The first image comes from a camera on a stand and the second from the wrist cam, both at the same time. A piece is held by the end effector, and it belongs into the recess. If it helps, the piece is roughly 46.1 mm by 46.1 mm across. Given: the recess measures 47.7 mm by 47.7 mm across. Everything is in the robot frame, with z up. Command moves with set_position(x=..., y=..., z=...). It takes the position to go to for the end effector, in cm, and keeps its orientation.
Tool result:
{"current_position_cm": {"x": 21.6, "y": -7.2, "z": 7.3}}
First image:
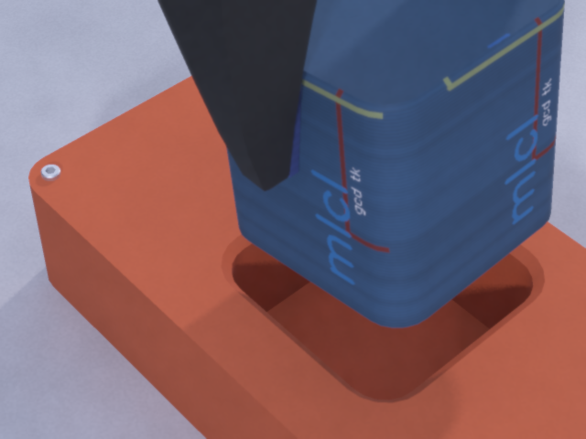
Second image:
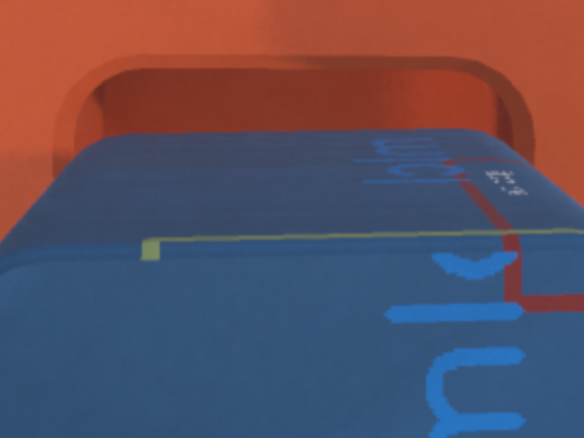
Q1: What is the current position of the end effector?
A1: {"x": 21.6, "y": -7.2, "z": 7.3}
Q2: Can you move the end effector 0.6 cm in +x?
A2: set_position(x=22.2, y=-7.2, z=7.3)
